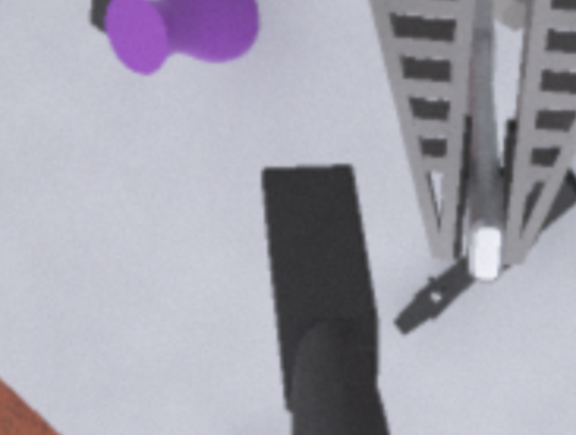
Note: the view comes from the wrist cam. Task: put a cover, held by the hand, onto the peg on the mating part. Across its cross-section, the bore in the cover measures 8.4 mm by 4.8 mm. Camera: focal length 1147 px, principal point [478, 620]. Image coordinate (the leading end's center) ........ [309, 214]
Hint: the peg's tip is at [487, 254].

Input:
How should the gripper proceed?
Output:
Tilt the cover's rear end 10 deg left and 17 deg toward the camera, pivoting on its leading end. Shift the cover 20.2 mm right and 5.4 mm away from the camera. Then slide it straight on.

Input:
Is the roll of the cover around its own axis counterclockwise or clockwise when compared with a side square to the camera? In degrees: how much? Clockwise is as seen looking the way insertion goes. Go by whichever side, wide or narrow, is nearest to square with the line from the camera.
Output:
clockwise, 4 deg

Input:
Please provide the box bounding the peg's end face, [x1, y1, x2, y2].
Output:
[475, 227, 499, 279]

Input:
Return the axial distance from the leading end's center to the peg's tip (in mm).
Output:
5.6 mm

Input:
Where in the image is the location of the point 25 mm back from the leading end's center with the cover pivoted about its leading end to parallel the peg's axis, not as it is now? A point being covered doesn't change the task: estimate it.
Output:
[286, 331]

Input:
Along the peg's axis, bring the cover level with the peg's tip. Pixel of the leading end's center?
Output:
[313, 192]
